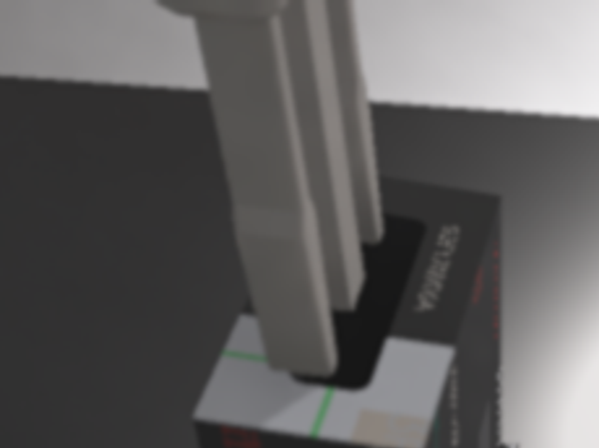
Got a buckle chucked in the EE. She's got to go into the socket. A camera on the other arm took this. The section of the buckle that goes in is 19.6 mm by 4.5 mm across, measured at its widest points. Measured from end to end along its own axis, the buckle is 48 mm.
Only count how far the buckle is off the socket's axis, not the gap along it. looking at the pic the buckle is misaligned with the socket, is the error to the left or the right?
to the left
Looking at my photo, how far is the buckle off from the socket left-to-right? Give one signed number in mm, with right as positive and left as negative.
-2.4 mm
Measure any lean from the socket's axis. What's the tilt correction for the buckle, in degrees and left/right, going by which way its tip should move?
2° left
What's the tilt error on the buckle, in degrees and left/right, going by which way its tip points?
2° right
